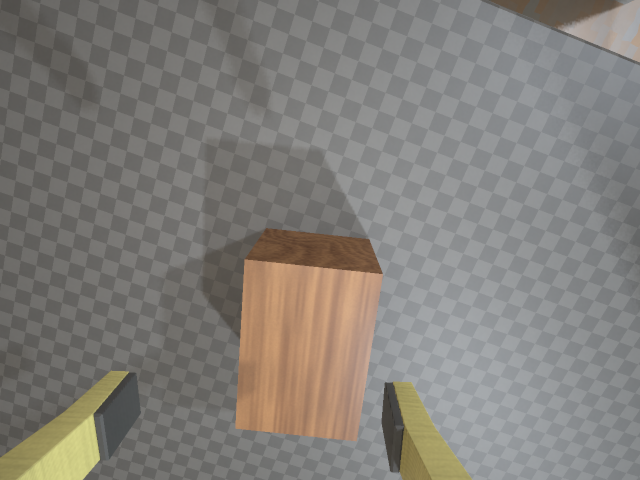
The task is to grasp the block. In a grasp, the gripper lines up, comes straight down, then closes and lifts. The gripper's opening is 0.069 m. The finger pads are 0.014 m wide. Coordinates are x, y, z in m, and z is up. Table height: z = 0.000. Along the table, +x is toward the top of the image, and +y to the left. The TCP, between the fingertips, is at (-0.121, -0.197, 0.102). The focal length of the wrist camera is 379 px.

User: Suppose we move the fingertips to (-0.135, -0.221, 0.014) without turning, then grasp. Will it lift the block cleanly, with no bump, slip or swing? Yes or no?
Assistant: No
